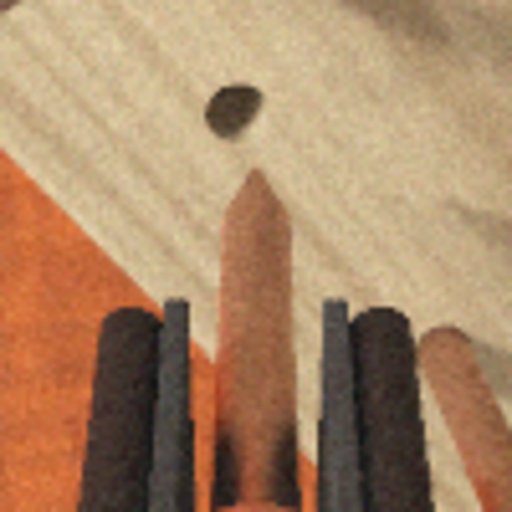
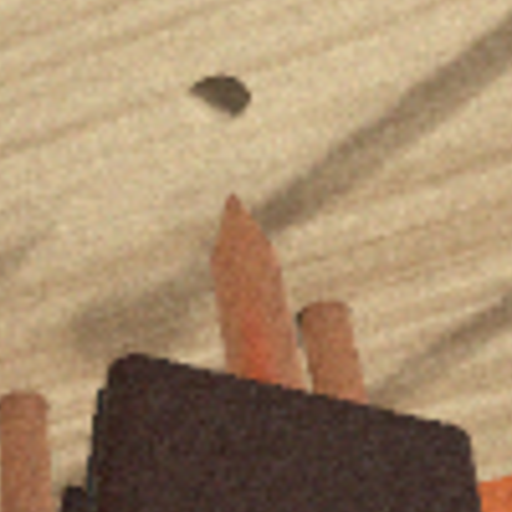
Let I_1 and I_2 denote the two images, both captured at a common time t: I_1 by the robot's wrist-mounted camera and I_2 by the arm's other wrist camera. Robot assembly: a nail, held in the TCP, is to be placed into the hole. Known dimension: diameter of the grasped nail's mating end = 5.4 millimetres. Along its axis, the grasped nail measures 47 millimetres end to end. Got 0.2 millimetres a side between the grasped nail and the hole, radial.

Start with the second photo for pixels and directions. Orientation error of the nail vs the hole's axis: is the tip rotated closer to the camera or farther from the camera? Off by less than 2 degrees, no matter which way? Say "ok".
Farther
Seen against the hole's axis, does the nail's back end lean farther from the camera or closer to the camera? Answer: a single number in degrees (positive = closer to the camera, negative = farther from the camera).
+8.7
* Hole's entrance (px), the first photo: x=237, y=113
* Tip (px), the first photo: x=255, y=171
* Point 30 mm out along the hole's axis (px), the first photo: x=292, y=287
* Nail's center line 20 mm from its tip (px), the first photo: x=255, y=312
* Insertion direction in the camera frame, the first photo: [-0.14, -0.47, 0.87]
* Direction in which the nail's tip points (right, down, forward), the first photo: [0.00, -0.52, 0.85]
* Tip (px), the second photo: x=231, y=196
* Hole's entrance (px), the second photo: x=217, y=100
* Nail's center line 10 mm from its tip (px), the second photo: x=247, y=278
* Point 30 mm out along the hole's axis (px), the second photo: x=264, y=382
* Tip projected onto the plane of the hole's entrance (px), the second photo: x=215, y=100
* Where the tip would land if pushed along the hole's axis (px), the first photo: x=237, y=114
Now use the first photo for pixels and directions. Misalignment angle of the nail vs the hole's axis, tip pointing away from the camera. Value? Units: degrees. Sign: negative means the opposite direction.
-0.6
